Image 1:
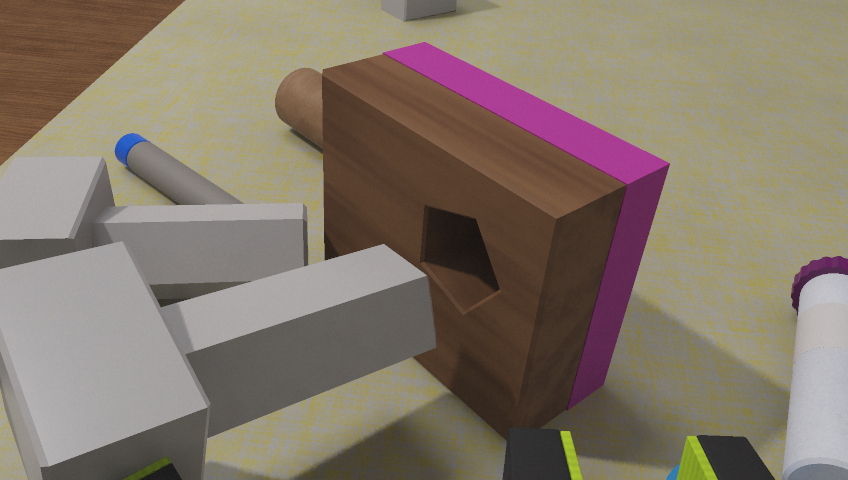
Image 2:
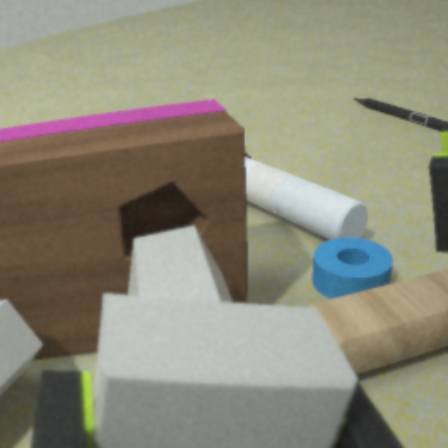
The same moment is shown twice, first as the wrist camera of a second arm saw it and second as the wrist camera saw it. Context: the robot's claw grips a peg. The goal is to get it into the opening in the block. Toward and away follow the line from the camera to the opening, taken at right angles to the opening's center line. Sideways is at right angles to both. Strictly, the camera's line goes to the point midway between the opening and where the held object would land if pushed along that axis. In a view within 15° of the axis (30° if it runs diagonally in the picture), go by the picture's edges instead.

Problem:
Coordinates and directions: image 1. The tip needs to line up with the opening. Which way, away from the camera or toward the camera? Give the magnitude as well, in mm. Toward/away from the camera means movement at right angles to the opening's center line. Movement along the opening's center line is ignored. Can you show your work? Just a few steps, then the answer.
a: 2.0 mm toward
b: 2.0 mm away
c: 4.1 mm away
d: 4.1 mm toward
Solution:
Image 1: tip at [406, 301], opening at [455, 259]
Image 2: tip at [171, 267], opening at [161, 227]
Let g be the gap along the axis, d the offset away from image 1's camera, and s the offset downward in image 1
s ≈ 3.8 mm
In image 1 it looks 14.7 mm out along the axis: 0.81 g + 0.58 d - 0.01 s = 14.7
In image 2 it looks -1.3 mm across the axis (right is positive): -0.83 d + 0.56 s = -1.3
Solving: g = 15.2 mm, d = 4.1 mm
So: d

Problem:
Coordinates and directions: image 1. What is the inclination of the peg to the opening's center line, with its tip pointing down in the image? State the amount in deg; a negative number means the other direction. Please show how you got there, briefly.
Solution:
Tip at [406, 301]
50 mm back along its center line: [200, 371]
If it were straight, that would be at [210, 398]
The difference has a component of 28.9 px up in the image
At about 5.07 px/mm, that's 28.9 / 5.07 = 5.7 mm
Its rear end leans asin(5.7 / 50) = 7° that way, so its tip points down in the image
So: 7

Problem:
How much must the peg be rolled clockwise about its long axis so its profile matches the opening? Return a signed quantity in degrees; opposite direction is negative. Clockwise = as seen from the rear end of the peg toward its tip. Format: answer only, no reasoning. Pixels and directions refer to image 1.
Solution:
-12
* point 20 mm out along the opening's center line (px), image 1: [390, 290]
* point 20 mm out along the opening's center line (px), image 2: [173, 258]
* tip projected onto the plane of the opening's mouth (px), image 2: [163, 244]
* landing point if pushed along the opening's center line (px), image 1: [453, 277]
